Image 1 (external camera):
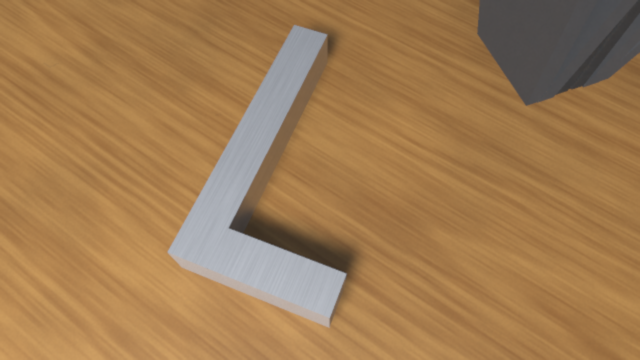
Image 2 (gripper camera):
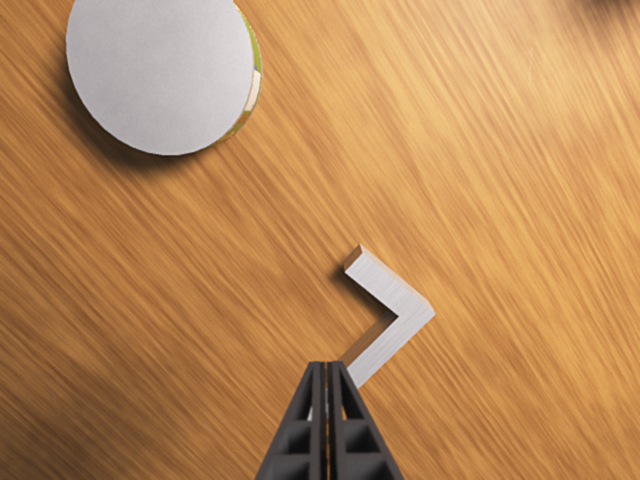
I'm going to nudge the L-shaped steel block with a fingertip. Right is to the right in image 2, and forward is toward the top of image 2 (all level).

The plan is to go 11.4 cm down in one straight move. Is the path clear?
Yes.
